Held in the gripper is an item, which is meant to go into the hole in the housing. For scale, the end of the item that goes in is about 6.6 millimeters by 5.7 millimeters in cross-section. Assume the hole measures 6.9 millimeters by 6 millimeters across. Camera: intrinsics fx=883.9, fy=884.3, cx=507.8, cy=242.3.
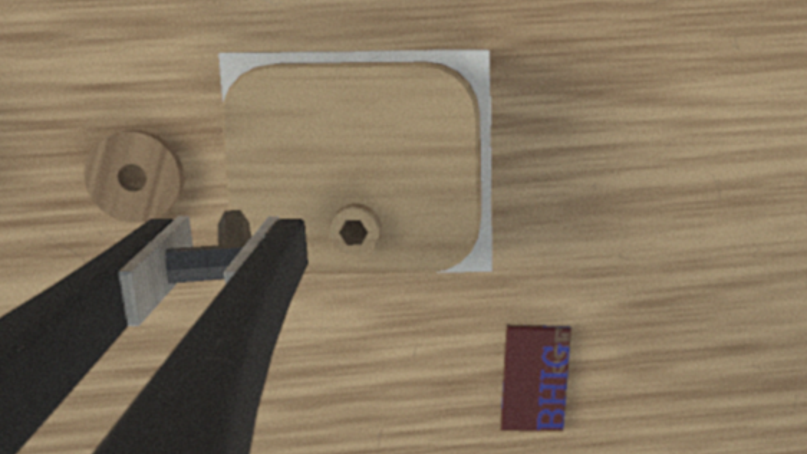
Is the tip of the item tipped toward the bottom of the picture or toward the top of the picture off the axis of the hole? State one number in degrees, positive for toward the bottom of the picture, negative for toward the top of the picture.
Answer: -1
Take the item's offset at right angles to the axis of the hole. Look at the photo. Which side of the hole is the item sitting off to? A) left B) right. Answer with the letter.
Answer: A
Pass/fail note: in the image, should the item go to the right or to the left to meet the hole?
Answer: To the right
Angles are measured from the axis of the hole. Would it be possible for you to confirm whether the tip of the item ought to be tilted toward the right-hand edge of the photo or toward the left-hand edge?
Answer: It ought to be tilted toward the right-hand edge.
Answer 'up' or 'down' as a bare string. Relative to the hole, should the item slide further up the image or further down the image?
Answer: down
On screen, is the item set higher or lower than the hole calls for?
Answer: higher
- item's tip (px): (233, 222)
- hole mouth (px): (353, 232)
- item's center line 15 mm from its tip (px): (234, 237)
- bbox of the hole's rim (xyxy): [339, 219, 367, 245]
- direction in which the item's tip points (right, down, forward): [-0.31, -0.23, 0.92]
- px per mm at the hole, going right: 4.4
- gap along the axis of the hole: 8.9 mm
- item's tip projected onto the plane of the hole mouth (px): (245, 214)
